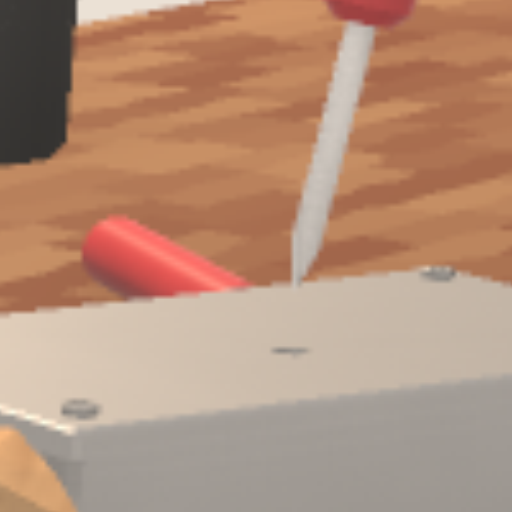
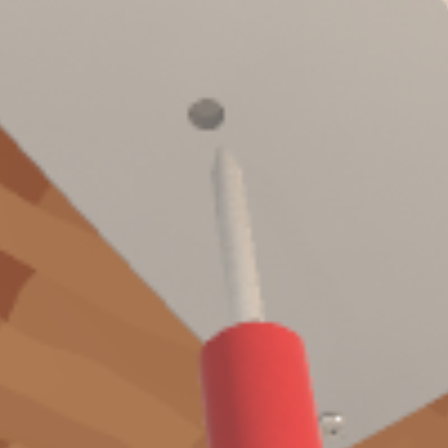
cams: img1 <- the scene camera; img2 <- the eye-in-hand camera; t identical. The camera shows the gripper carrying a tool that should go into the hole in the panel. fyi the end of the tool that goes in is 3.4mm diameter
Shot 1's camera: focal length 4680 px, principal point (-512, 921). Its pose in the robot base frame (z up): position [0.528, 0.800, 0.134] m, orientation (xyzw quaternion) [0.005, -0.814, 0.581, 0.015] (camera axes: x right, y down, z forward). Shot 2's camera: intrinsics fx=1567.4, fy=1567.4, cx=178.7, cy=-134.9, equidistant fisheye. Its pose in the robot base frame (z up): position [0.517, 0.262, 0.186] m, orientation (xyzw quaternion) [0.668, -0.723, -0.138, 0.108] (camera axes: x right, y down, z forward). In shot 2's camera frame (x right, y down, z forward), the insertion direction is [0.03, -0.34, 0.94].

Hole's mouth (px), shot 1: (290, 350)
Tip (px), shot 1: (294, 289)
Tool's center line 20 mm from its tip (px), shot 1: (338, 117)
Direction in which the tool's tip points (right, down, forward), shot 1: [-0.21, 0.95, 0.24]
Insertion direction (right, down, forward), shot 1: [-0.03, 0.95, 0.32]
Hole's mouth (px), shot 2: (206, 114)
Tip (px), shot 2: (221, 144)
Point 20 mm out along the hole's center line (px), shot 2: (204, 206)
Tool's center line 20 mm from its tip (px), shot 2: (239, 267)
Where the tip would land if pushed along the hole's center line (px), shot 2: (221, 115)
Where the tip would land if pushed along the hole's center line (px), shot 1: (289, 347)
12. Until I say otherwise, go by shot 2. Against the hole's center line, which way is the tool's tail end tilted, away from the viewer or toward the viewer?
Away
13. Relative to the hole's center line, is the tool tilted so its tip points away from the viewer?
No
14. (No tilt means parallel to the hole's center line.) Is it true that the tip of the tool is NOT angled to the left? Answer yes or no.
no
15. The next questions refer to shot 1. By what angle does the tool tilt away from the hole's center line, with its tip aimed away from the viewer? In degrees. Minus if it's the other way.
-7
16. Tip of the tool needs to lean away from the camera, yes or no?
Yes
